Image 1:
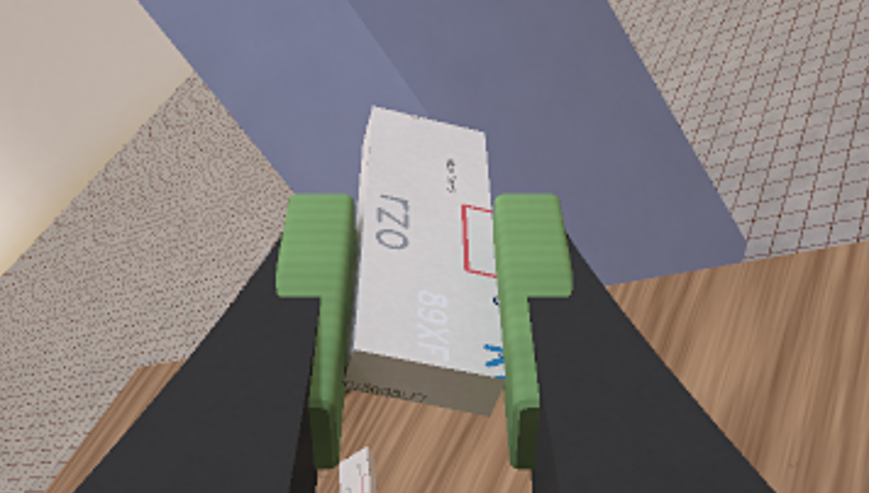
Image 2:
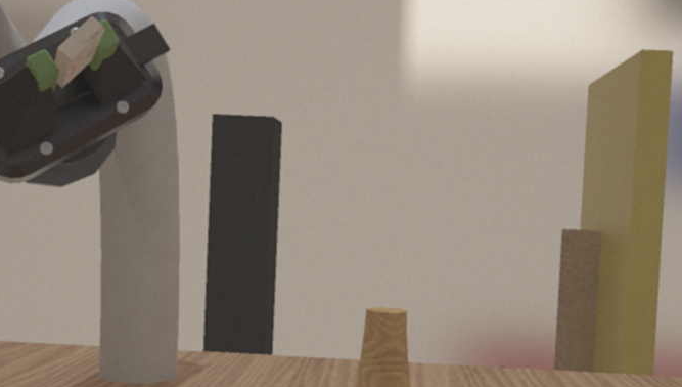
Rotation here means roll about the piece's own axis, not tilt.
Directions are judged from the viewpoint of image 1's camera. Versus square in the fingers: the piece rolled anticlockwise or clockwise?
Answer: Clockwise
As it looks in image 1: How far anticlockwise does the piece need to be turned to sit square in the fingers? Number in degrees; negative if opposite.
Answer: 15.3
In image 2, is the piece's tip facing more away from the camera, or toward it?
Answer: Toward
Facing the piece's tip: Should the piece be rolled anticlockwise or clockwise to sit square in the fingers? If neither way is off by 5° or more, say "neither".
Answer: Clockwise
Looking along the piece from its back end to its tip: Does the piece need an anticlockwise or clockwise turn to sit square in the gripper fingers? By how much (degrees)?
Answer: 15.3° anticlockwise
